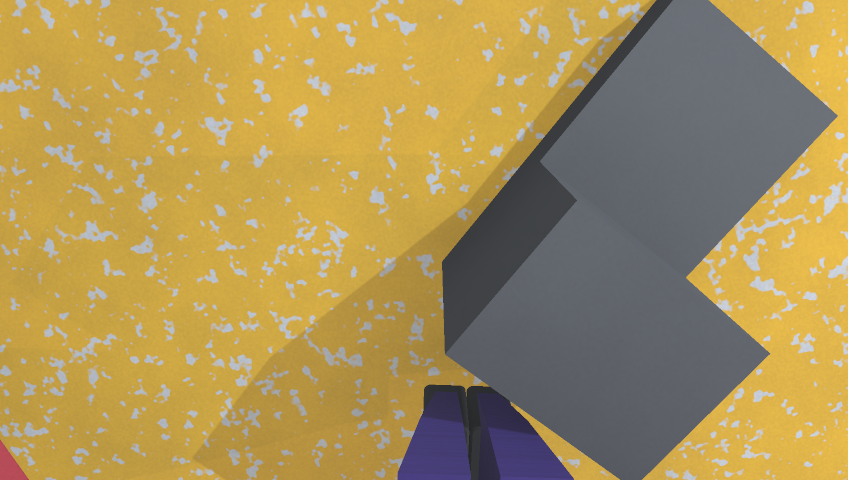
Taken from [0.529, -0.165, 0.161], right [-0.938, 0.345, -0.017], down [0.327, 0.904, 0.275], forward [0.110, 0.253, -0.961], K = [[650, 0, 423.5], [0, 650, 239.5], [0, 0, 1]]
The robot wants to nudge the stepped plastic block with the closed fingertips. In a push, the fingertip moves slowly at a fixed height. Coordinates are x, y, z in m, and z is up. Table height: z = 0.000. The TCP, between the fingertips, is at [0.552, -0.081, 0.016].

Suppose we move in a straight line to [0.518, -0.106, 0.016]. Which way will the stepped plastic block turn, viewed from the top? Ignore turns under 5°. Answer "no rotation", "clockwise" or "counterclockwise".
no rotation
